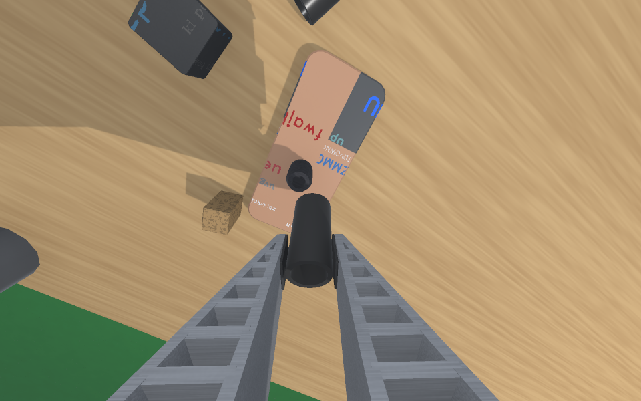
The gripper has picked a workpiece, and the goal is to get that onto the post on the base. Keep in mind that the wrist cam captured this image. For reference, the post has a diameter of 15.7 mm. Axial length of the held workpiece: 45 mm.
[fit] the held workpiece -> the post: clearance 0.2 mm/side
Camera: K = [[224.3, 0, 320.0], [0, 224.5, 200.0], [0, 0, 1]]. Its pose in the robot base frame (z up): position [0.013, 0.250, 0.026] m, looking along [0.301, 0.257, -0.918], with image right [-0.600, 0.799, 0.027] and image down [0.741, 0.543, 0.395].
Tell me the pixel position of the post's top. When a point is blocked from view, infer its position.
x=298, y=182
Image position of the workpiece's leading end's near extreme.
x=314, y=193
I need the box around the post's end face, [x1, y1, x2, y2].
[288, 172, 309, 192]
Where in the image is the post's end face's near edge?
x=299, y=172
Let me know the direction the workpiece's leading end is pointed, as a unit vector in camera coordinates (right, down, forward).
[0.01, -0.63, 0.78]
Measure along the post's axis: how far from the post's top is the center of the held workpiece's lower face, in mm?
2.9 mm
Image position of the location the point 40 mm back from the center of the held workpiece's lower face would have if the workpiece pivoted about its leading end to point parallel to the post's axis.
x=312, y=246
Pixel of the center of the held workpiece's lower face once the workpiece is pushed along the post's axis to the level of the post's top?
x=312, y=204
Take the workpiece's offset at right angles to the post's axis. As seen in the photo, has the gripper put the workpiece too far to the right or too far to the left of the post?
It has put it too far to the right.
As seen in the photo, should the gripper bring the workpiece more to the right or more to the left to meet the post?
It should bring it more to the left.
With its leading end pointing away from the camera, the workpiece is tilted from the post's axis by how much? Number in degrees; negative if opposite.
-16
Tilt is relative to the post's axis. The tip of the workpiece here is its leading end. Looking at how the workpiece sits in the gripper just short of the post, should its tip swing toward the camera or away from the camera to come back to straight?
Its tip should swing 16° away from the camera.
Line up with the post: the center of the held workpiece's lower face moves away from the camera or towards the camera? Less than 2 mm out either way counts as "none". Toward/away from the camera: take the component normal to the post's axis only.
Towards
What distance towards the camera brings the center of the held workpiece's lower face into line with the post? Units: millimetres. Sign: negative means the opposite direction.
13.4
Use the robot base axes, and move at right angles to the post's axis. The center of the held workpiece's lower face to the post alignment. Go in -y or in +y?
-y
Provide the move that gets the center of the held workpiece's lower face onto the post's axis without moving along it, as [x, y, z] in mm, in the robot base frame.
[-6.7, -14.9, 0.0]
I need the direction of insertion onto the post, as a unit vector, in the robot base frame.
[0.00, 0.00, -1.00]
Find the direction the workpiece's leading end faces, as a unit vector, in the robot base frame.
[-0.24, -0.13, -0.96]
